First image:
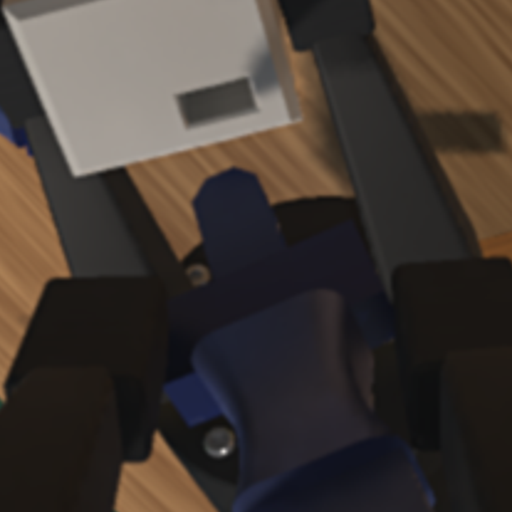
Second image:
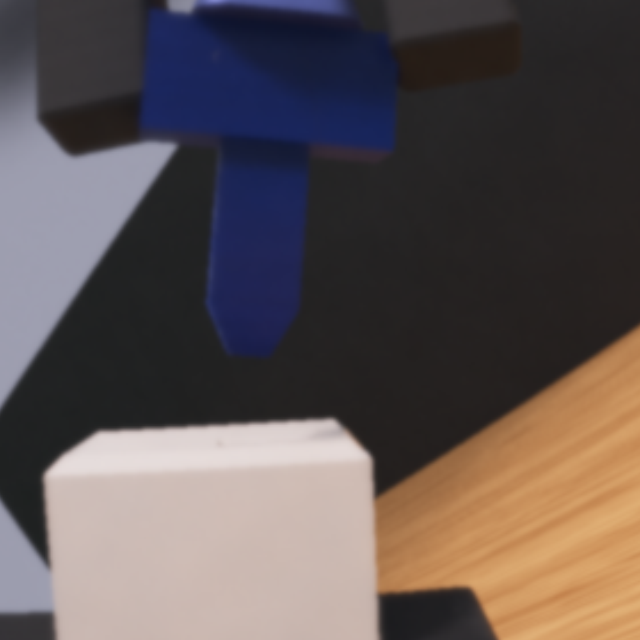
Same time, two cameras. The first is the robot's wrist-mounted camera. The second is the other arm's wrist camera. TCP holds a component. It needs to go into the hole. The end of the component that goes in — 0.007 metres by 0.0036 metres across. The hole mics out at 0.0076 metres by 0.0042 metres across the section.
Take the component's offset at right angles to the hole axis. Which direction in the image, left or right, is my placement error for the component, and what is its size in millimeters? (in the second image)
Left, 1 mm
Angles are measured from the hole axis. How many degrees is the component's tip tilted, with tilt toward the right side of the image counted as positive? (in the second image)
-8°
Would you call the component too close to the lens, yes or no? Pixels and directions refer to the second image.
Yes
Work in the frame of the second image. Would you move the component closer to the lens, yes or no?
No
